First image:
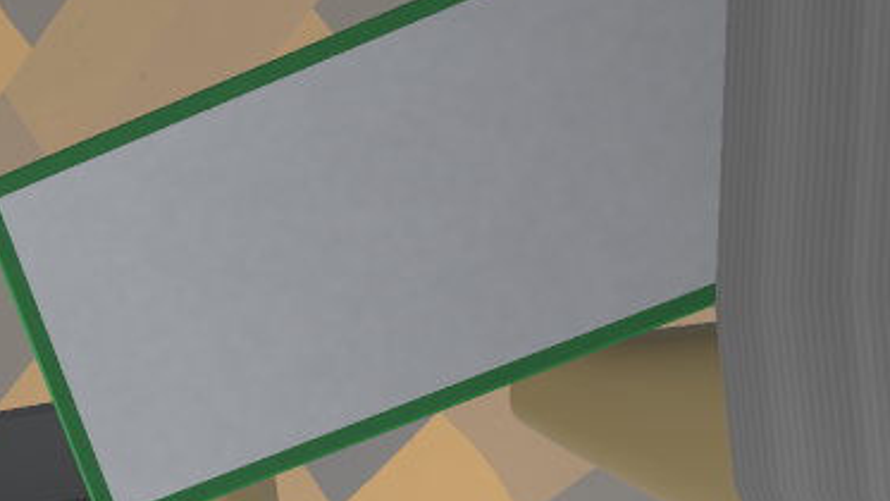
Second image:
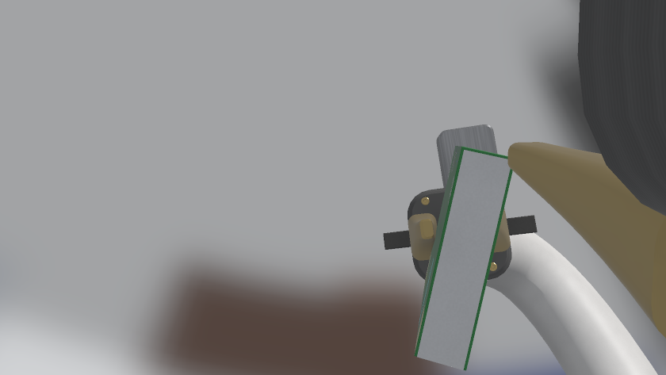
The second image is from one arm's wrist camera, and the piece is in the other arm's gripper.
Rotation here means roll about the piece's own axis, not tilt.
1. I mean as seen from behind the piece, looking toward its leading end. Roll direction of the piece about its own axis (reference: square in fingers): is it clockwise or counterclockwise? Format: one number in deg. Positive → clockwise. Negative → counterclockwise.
-20.9
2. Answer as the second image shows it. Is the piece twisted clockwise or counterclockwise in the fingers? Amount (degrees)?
20.9 degrees clockwise
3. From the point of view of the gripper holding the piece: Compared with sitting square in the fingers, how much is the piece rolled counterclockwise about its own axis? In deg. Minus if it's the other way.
+20.9
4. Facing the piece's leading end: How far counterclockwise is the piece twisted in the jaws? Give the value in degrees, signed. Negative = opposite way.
-20.9
